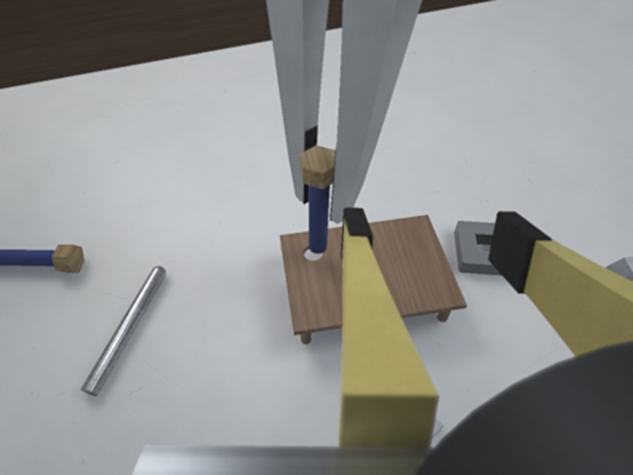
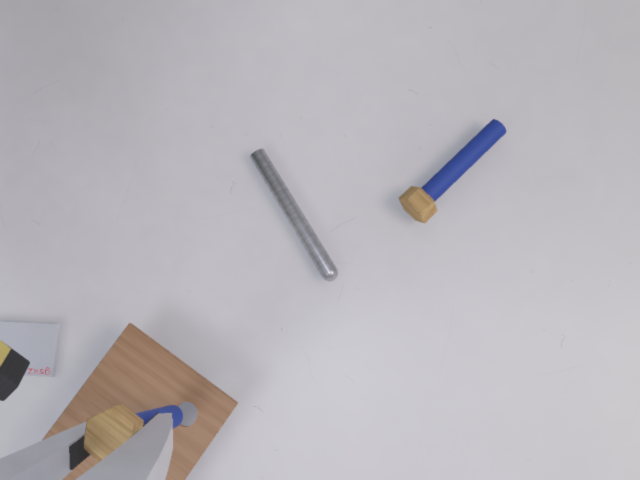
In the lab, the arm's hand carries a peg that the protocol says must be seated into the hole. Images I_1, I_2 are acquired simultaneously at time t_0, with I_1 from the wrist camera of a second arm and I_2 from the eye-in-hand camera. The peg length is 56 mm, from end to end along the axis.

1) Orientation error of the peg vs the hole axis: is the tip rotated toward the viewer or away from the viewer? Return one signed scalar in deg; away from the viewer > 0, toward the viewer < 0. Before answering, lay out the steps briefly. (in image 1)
If it were straight, the peg would be seen about 37° from end-on
It's seen about 36° from end-on
Its tail end leans 37 - 36 = 1° toward the viewer, so its tip points away from the viewer
Answer: 1
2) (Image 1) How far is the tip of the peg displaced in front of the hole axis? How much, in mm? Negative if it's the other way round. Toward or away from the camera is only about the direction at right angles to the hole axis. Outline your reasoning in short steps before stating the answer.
Image 1: tip at (317, 246), hole at (313, 252)
Image 2: tip at (171, 416), hole at (185, 414)
Let g be the gap along the axis, d the offset away from image 1's camera, and s the offset to the right in image 1
s ≈ 2.3 mm
In image 1 it looks 2.8 mm out along the axis: 0.6 g + 0.8 d - 0.01 s = 2.8
In image 2 it looks -0.8 mm across the axis (down is positive): 0.87 d + 0.49 s = -0.8
Solving: g = 7.7 mm, d = -2.2 mm
Answer: 2.2
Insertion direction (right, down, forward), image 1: [0.02, 0.62, 0.78]
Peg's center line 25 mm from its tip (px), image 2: (147, 423)
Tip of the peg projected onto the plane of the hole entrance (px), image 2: (177, 414)
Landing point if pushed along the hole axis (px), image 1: (318, 256)
